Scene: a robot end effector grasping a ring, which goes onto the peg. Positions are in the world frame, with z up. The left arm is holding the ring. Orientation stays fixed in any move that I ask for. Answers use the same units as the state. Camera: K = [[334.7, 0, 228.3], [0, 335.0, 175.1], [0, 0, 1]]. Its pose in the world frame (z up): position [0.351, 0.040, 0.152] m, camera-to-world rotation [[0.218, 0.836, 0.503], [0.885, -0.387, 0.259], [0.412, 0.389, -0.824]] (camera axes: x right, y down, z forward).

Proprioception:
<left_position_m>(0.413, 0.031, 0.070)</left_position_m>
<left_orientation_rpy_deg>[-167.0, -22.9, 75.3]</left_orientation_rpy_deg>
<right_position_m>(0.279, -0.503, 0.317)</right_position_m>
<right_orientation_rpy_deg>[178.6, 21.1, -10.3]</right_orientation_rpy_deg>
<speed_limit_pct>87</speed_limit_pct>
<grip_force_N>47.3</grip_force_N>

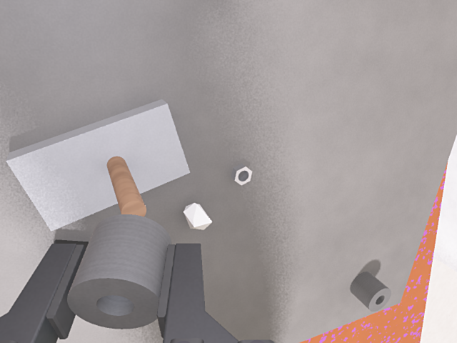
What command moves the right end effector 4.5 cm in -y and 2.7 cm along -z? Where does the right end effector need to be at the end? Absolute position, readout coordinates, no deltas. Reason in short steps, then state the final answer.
Now at (0.279, -0.503, 0.317)
Move by (0.000, -0.045, -0.027)
x: 0.279 + 0.000 = 0.279
y: -0.503 - 0.045 = -0.548
z: 0.317 - 0.027 = 0.290
Final answer: (0.279, -0.548, 0.290)

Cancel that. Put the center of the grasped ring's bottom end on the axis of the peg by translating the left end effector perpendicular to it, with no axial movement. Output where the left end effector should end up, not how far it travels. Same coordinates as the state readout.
(0.411, 0.034, 0.070)
